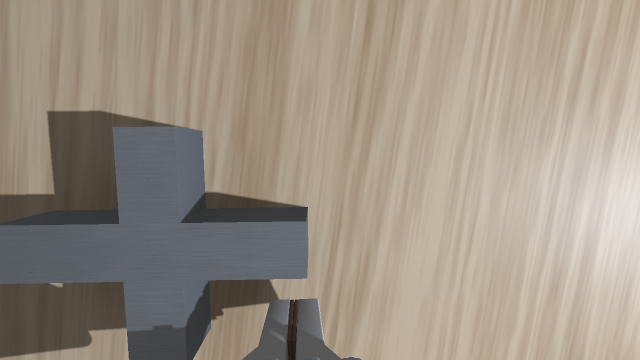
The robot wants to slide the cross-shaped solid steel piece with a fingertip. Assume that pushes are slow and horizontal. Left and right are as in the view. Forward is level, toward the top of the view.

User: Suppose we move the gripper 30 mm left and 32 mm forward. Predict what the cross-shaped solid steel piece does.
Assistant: It slides, and turns counterclockwise by about 15° (seen from above).
